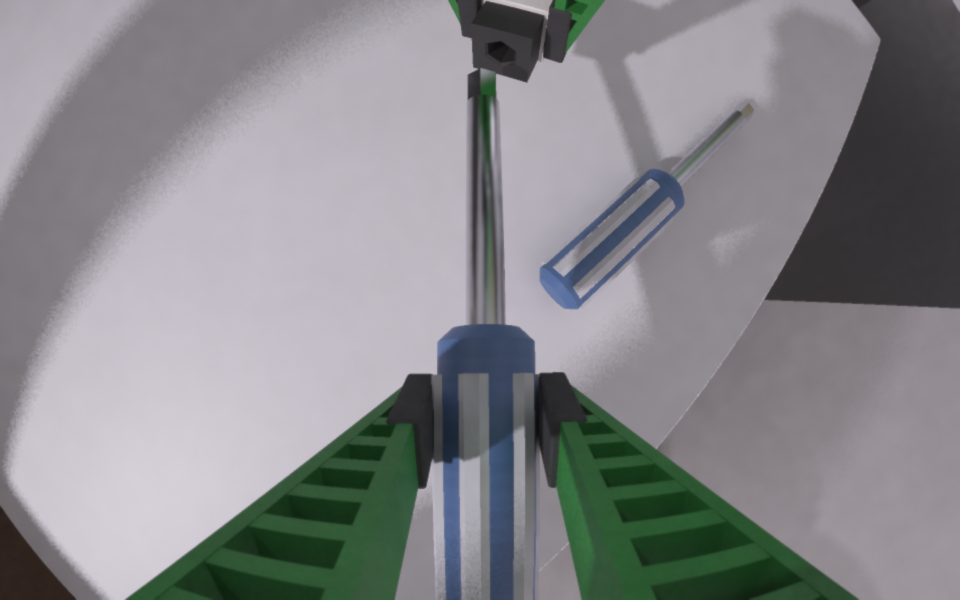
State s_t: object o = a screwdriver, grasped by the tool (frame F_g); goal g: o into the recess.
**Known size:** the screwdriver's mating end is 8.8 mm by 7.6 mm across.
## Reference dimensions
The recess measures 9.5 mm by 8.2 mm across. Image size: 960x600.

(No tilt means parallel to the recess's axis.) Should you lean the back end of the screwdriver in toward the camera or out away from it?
away
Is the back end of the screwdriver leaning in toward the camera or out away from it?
toward
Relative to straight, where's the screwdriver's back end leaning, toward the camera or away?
It's leaning toward the camera.
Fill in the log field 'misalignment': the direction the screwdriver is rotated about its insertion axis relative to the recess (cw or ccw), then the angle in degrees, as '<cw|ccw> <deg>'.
ccw 7
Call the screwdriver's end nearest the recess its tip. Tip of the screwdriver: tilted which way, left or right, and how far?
21° to the left
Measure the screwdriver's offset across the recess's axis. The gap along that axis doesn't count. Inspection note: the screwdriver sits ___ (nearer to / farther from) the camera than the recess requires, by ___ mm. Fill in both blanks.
Nearer to, 1 mm
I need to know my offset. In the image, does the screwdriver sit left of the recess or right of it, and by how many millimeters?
Left of it, 1 mm
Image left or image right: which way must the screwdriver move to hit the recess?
Image right
